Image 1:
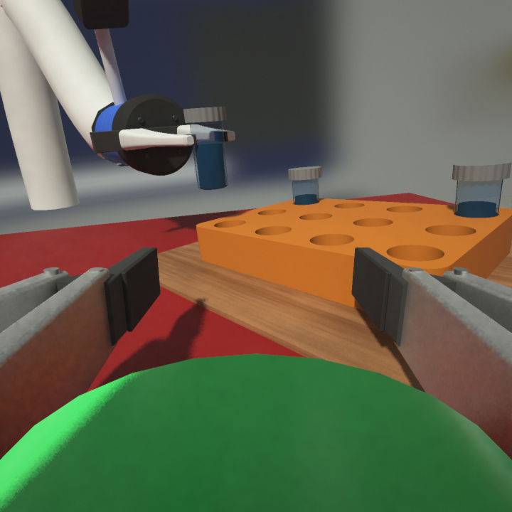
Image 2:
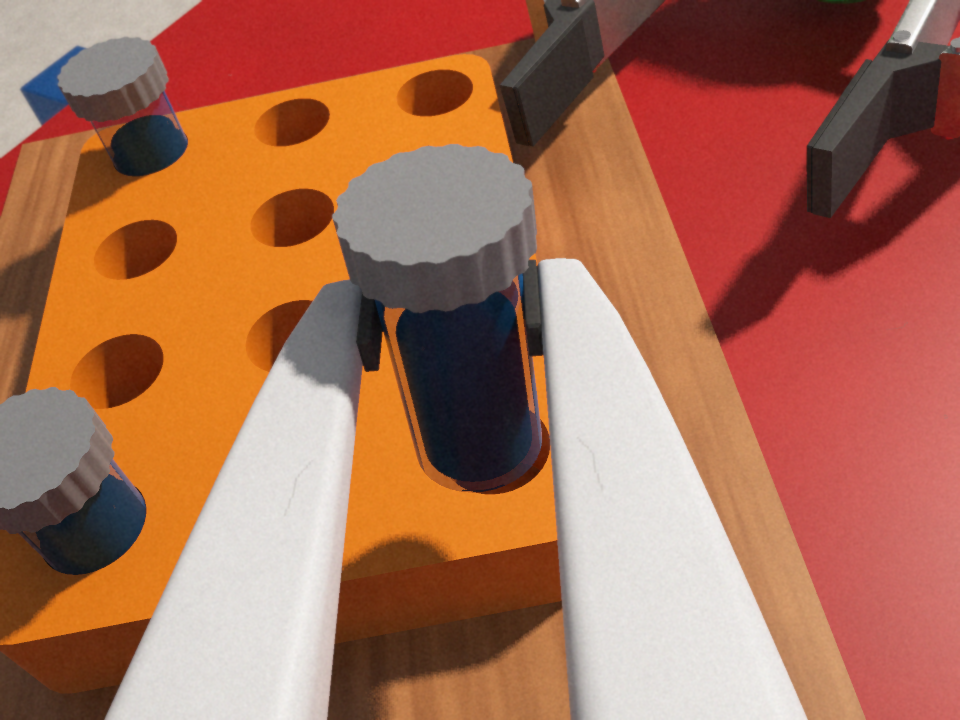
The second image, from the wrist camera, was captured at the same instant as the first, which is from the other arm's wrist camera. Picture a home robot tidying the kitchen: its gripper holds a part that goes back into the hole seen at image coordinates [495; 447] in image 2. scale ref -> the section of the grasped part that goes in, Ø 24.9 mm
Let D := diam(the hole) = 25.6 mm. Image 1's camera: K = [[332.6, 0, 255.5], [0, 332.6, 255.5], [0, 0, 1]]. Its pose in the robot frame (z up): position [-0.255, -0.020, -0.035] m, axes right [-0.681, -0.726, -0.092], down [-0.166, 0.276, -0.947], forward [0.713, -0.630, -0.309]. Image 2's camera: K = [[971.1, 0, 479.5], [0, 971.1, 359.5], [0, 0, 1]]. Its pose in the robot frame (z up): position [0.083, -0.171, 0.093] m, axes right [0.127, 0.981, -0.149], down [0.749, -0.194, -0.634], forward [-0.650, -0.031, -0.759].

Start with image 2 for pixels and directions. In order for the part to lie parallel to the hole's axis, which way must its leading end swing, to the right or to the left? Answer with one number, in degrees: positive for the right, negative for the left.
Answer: +2
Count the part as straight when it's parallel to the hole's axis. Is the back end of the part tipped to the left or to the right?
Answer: right
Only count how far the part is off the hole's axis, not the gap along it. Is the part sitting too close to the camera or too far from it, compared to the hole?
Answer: Too close
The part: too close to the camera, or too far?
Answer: Too close
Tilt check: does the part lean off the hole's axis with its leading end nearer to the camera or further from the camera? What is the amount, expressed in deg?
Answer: 5 degrees nearer
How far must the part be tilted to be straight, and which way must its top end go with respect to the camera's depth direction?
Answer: 5 degrees, top end toward the camera
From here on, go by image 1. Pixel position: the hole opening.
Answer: [229, 223]
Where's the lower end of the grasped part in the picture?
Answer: [213, 186]
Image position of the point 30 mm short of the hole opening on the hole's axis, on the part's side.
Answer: [225, 185]
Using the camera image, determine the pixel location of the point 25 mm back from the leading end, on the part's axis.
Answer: [209, 154]
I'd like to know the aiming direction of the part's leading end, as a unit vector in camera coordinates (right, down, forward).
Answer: [0.06, 0.92, 0.39]
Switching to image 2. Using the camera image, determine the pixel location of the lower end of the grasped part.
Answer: [479, 444]
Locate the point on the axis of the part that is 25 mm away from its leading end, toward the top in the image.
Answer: [461, 354]
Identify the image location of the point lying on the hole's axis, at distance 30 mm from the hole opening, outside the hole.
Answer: [475, 365]
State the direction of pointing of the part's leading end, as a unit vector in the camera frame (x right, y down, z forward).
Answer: [0.12, 0.70, 0.70]
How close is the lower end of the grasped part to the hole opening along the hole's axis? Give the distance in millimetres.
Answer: 28.4 mm
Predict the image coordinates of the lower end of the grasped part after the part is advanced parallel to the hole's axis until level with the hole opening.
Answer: [498, 518]
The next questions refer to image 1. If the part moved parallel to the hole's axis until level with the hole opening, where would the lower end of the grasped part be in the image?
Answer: [217, 221]
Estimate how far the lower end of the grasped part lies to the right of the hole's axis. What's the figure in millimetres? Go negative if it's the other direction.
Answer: -9.7
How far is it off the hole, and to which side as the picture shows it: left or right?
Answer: 9.7 mm to the left
